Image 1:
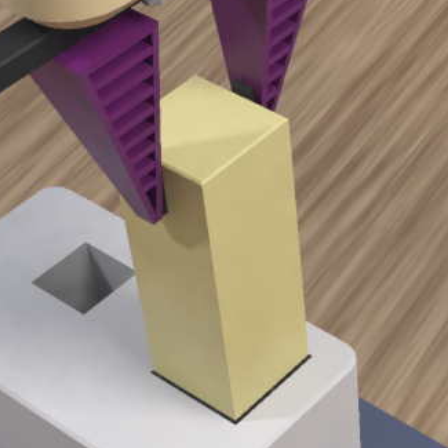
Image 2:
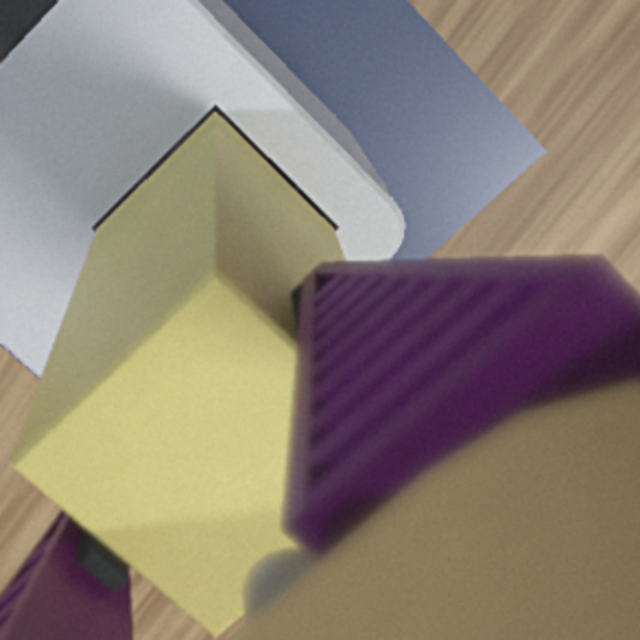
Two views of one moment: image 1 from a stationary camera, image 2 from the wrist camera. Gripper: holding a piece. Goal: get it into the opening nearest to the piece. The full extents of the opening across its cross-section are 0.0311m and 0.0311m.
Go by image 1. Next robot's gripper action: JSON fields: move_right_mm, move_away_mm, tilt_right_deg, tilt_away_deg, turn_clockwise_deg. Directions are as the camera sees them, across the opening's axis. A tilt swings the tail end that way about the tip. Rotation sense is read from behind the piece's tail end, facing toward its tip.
{"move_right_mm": 0.0, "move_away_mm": 0.0, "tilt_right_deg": 0, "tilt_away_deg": 0, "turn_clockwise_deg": 0}
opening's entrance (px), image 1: (231, 364)
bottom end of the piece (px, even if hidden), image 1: (231, 363)
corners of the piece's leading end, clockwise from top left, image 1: (157, 371), (227, 311), (305, 356), (235, 419)
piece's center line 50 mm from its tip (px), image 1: (211, 224)
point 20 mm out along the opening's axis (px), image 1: (224, 311)
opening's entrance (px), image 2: (215, 227)
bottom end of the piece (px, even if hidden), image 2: (215, 228)
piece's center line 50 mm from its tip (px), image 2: (215, 343)
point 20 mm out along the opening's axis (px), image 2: (215, 265)
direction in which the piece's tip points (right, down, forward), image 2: [0.00, -0.29, 0.96]
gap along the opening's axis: 0.2 mm
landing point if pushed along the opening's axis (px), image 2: (215, 227)
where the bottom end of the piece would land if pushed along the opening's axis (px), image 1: (231, 364)
